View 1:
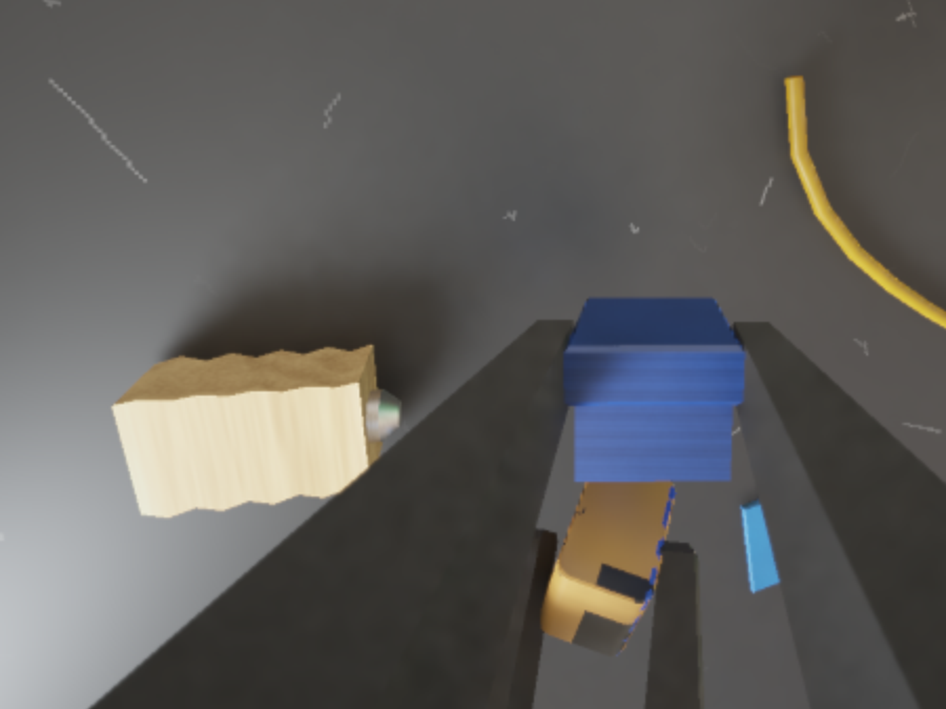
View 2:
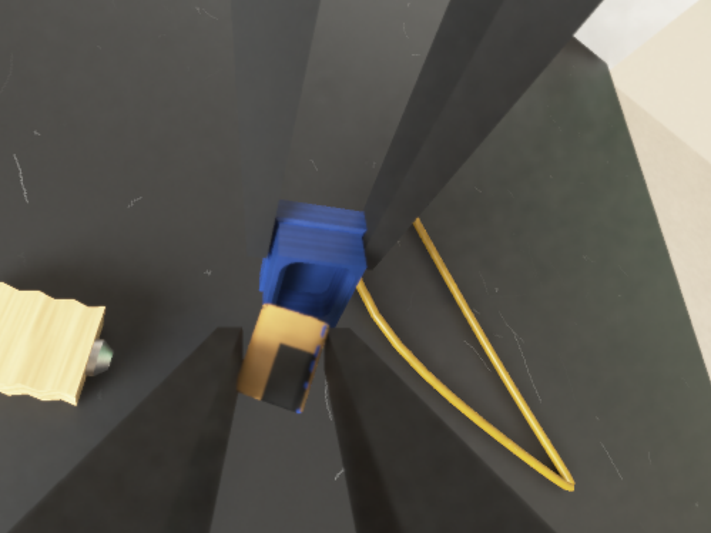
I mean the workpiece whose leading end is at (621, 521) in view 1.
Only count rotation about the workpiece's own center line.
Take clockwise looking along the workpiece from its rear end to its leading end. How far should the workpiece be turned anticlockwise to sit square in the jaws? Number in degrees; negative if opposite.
-4.1
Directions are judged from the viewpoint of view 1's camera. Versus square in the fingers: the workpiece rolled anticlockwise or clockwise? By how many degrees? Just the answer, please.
4.1° clockwise
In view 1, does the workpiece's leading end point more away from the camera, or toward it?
toward
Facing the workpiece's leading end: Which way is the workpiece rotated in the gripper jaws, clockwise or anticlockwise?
clockwise
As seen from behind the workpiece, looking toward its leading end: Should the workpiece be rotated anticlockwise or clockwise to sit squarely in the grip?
clockwise
